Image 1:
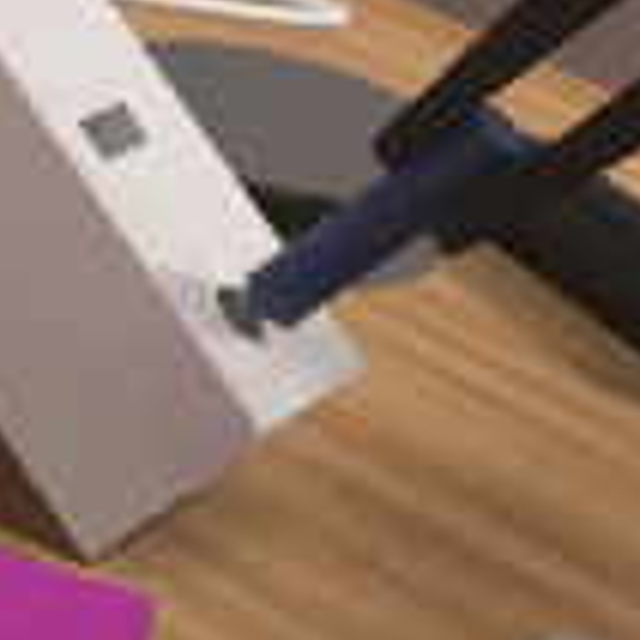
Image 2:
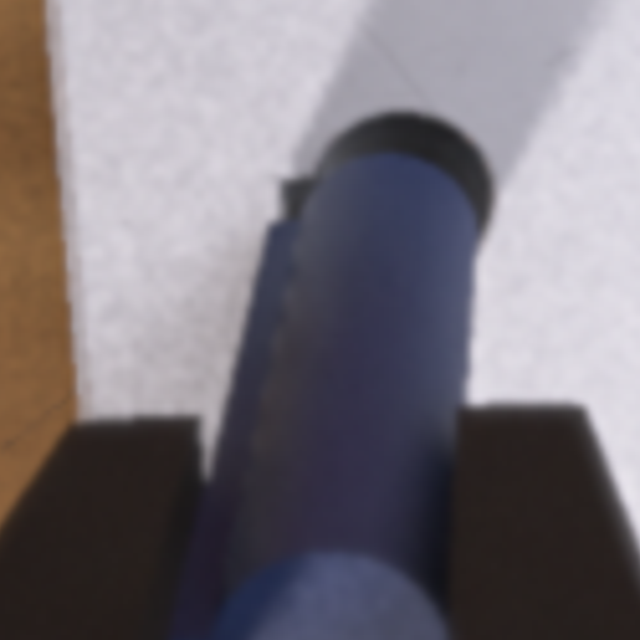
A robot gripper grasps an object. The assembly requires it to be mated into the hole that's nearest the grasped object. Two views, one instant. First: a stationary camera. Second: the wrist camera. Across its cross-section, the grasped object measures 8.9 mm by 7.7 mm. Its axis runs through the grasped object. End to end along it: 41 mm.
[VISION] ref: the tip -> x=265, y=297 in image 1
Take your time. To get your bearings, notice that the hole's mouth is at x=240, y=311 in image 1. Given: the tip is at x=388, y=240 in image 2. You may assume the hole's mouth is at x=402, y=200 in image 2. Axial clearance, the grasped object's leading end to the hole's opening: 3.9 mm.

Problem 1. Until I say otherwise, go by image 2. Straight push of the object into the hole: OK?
Yes. It's lined up and straight, so slide it straight in.
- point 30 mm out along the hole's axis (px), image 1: x=407, y=187
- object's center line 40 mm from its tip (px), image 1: x=493, y=135
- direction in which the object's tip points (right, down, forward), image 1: [-0.66, 0.54, 0.52]
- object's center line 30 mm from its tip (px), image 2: x=349, y=521
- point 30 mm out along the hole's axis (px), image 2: x=383, y=476
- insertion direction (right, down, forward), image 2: [0.02, -0.32, 0.95]
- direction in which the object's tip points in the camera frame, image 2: [0.04, -0.31, 0.95]
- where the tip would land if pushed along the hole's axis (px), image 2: x=390, y=210
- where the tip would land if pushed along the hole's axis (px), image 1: x=244, y=313
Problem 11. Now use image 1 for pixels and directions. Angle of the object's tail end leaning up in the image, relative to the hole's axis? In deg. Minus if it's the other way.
-1
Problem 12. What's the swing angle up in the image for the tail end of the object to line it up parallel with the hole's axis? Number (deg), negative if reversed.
1
